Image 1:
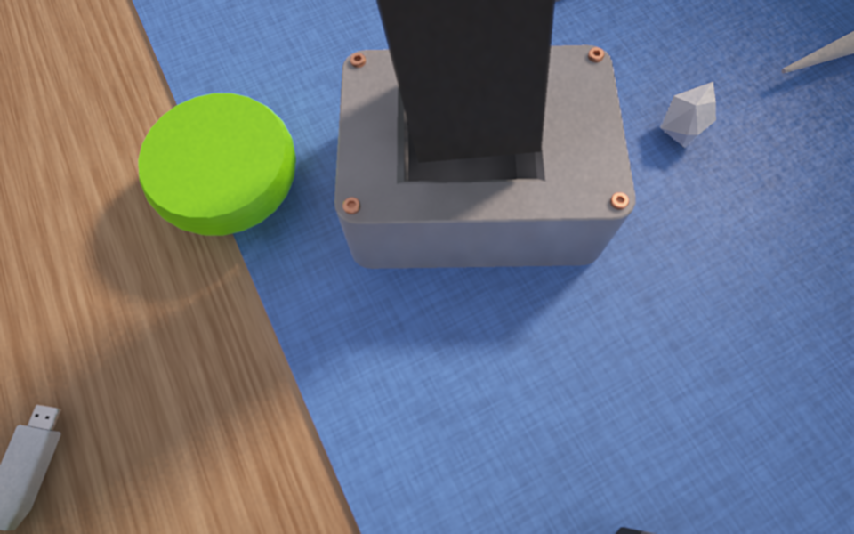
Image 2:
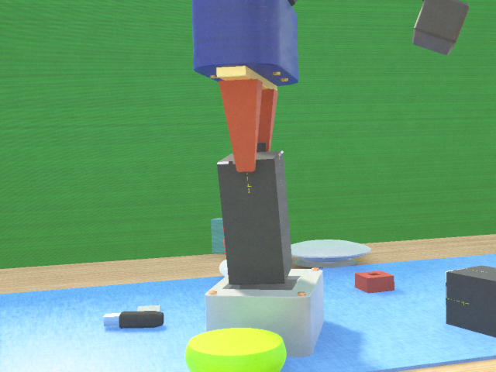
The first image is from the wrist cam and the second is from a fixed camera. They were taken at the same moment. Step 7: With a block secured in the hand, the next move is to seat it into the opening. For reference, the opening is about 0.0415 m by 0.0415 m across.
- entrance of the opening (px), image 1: [468, 120]
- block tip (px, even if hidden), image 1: [476, 109]
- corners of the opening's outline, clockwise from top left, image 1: [403, 70], [527, 68], [538, 175], [403, 178]
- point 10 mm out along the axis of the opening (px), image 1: [470, 100]
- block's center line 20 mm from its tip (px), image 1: [472, 63]
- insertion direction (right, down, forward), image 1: [0.02, 0.37, 0.93]
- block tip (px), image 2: [261, 275]
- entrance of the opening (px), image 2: [263, 282]
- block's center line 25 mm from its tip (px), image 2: [258, 239]
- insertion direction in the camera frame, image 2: [0.03, 1.00, 0.06]
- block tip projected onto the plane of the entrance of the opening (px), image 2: [262, 281]
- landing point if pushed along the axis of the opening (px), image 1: [475, 117]

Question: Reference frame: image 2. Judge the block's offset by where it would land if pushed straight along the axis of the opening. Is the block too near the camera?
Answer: No

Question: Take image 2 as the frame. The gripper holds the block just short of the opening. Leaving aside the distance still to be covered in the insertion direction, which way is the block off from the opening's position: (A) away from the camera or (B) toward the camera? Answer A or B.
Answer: A

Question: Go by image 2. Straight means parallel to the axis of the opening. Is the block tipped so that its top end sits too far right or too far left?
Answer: left

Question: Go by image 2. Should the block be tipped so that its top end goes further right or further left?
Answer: right

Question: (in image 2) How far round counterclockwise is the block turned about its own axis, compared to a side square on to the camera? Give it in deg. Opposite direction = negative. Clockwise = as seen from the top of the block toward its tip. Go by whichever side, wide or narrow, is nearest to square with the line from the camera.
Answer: -11.8

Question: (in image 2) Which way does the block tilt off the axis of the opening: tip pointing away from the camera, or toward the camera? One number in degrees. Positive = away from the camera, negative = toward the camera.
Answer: 6.6

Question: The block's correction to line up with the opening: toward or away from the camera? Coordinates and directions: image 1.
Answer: Toward
